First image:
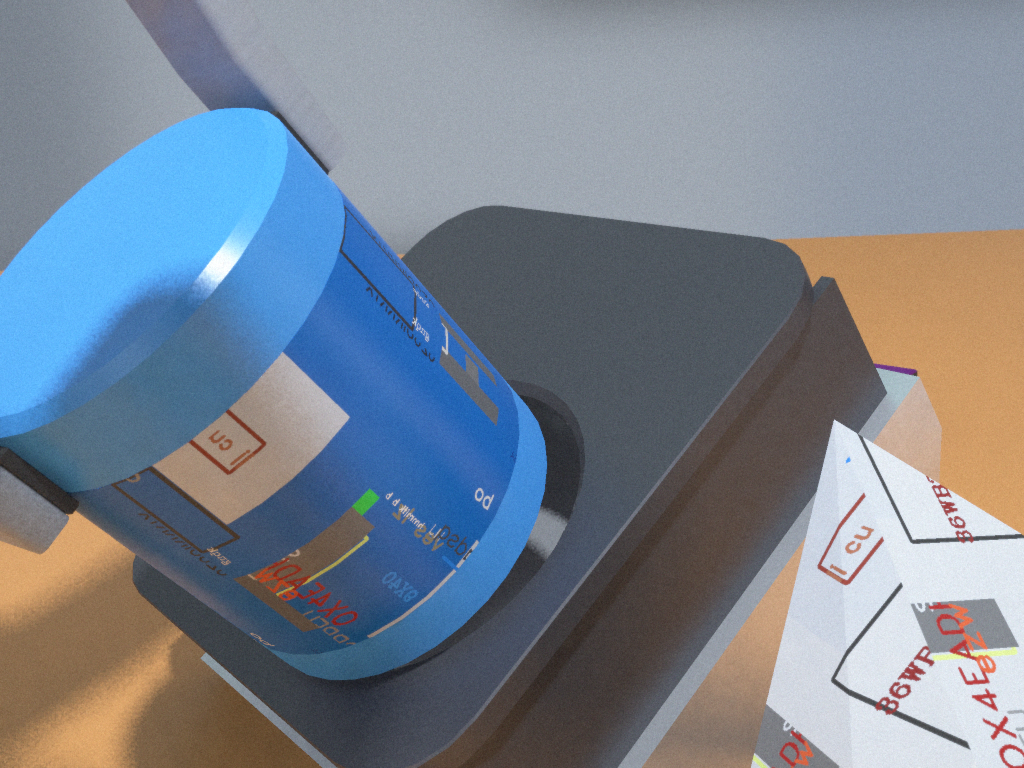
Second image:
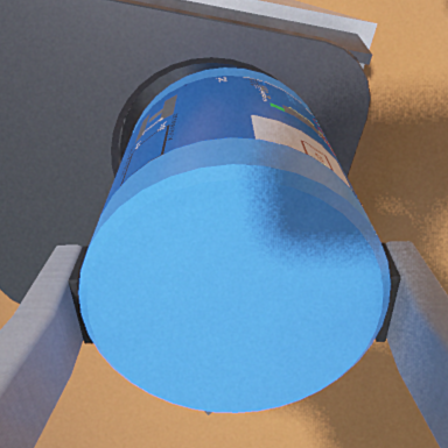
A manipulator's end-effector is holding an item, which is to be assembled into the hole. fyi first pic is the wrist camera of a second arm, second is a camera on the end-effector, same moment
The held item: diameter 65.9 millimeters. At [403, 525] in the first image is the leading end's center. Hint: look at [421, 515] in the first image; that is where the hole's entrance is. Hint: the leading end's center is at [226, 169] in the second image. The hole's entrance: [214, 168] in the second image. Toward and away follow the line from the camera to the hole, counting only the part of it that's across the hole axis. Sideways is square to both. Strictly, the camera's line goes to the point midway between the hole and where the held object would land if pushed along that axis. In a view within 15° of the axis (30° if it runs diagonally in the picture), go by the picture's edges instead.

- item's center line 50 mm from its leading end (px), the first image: [230, 366]
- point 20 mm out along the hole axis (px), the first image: [364, 449]
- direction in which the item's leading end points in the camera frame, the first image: [0.52, 0.60, 0.61]
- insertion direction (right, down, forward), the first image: [0.49, 0.67, 0.56]
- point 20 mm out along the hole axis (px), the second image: [208, 194]
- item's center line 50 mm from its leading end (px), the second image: [231, 246]
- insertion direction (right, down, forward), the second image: [0.08, -0.59, 0.81]
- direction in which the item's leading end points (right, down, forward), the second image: [-0.01, -0.58, 0.82]
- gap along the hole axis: 2.9 mm
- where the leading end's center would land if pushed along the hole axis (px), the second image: [227, 166]
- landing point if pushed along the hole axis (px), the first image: [411, 534]
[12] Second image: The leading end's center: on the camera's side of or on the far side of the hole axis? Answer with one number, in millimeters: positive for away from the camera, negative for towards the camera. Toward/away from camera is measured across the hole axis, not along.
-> -1.7
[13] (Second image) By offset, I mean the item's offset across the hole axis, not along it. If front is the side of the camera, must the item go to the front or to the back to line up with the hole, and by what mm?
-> To the back, 1.7 mm.
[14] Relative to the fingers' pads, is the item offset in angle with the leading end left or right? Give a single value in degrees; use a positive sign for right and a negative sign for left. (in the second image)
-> -2
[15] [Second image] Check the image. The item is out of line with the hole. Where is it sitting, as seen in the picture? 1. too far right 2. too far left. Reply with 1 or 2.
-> 1
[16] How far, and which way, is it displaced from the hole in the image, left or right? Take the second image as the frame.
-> 4.4 mm right
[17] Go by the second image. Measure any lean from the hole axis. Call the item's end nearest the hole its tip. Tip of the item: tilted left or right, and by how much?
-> Left by 5°
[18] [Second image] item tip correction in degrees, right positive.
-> 5
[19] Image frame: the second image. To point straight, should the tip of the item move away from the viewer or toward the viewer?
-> toward
